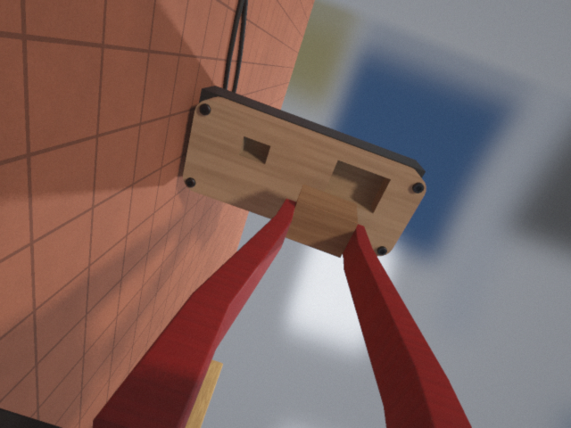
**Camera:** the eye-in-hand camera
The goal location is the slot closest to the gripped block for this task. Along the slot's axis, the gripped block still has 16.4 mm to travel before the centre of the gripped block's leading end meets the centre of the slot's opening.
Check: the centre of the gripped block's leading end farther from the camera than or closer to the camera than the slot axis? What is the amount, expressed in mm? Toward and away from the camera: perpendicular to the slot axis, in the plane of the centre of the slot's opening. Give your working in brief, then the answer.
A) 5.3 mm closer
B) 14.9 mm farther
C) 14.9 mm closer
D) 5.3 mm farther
Leading end at [322, 210], slot at [356, 187]
Gap along the axis ≈ 16.4 mm
Pushed straight in, it lands at [323, 199]
Its miss has a component of 8.7 px farther from the camera
Scale that way ≈ 1.63 px/mm
Offset = 8.7 / 1.63 = 5.3 mm
Final answer: D

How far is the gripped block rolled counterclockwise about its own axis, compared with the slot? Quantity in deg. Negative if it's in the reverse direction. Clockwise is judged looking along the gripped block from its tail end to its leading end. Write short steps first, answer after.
Across its leading end, its midline runs from [296, 200] to [348, 220]
Matched to the slot, that would run from [296, 200] to [348, 220]
So it's rolled about 0°
Final answer: 0

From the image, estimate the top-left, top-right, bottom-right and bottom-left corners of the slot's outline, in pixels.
[337, 159], [391, 179], [373, 213], [322, 195]

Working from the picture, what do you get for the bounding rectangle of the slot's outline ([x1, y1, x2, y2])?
[322, 159, 391, 213]

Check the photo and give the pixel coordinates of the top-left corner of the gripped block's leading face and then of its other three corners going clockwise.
[303, 183], [356, 203], [340, 235], [290, 217]

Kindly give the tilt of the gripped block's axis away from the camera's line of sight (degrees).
24 degrees

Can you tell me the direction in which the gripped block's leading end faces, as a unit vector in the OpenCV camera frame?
[0.16, -0.45, 0.88]

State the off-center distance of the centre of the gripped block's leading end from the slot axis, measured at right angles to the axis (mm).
19.6 mm
